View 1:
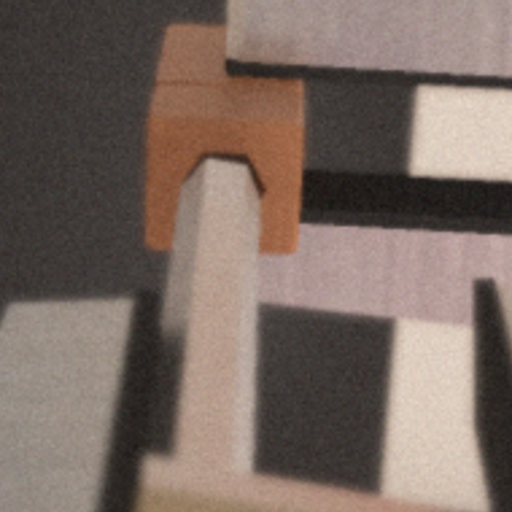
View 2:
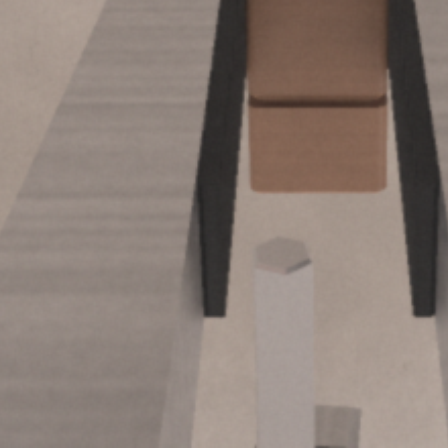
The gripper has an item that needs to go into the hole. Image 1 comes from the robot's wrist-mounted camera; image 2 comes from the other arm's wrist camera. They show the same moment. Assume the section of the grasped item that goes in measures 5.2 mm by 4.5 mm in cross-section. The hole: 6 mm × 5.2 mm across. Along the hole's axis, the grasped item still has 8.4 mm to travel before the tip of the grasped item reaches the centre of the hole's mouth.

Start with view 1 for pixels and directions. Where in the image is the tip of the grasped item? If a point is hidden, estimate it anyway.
(220, 192)
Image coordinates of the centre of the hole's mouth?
(223, 188)
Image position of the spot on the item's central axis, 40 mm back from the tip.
(194, 505)
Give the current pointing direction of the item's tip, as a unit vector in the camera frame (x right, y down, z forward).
[-0.01, -0.43, 0.90]
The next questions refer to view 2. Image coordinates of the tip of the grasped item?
(281, 252)
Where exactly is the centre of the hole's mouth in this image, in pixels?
(318, 157)
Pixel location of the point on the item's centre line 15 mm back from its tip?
(284, 407)
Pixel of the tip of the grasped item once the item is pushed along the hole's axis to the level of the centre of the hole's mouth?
(279, 157)
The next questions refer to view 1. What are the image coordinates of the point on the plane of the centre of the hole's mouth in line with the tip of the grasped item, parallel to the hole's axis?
(224, 148)
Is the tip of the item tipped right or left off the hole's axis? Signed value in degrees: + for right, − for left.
0
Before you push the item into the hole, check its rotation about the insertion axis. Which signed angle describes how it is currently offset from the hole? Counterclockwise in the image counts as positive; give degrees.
-9°
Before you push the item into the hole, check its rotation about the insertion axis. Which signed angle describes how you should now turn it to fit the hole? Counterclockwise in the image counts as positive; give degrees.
+9°
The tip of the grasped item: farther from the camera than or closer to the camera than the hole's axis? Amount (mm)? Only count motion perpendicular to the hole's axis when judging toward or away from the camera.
Closer, 2.9 mm
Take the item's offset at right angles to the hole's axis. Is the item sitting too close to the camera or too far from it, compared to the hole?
Too close
